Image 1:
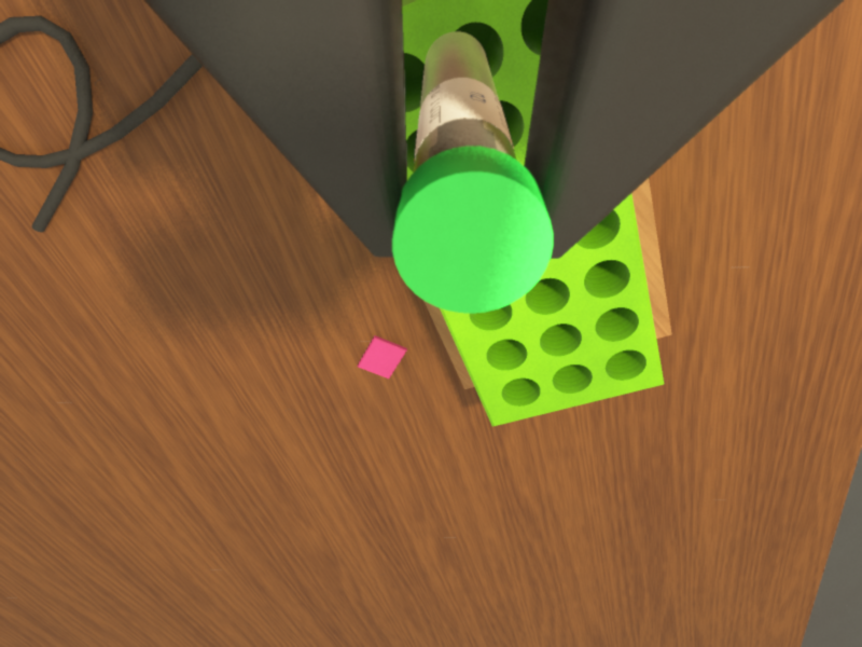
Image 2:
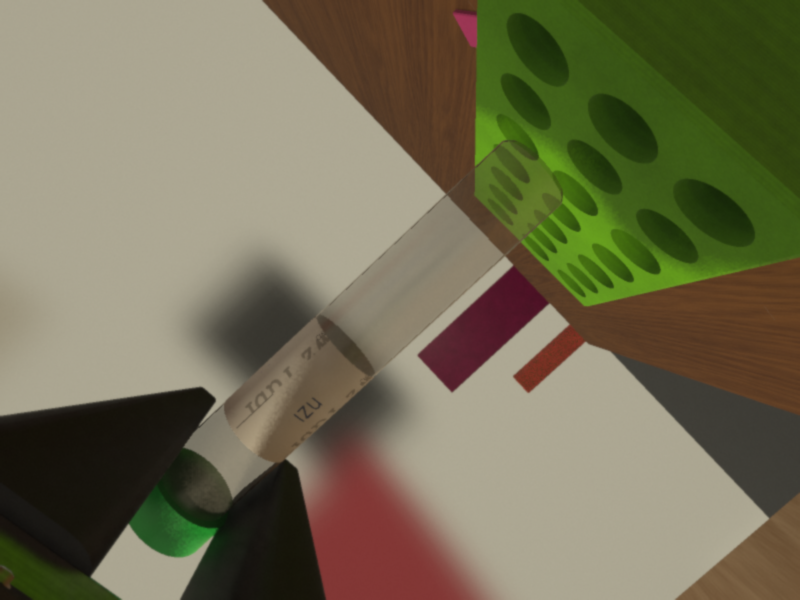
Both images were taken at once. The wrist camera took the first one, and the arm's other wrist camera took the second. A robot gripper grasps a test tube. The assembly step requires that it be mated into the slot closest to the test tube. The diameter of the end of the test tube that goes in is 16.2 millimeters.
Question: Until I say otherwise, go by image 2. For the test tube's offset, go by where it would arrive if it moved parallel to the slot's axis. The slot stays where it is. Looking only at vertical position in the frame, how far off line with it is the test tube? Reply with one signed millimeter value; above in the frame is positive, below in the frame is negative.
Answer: +6 mm

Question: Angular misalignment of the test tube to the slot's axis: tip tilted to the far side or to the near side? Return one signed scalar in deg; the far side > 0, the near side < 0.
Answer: 0

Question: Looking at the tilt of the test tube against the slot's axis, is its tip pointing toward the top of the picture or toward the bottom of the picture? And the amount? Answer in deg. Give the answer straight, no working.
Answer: 0 deg

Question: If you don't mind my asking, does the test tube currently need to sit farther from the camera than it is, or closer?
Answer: farther
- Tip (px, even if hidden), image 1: (455, 65)
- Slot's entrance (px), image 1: (474, 54)
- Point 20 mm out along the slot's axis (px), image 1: (478, 70)
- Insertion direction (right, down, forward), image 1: [0.01, -0.60, 0.80]
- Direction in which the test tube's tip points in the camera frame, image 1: [0.02, -0.60, 0.80]
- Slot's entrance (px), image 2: (621, 129)
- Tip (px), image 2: (534, 170)
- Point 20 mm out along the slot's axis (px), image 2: (542, 203)
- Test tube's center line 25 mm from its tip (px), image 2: (436, 261)
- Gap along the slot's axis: 18 mm
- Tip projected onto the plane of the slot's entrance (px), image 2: (604, 104)
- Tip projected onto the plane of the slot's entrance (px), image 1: (454, 51)
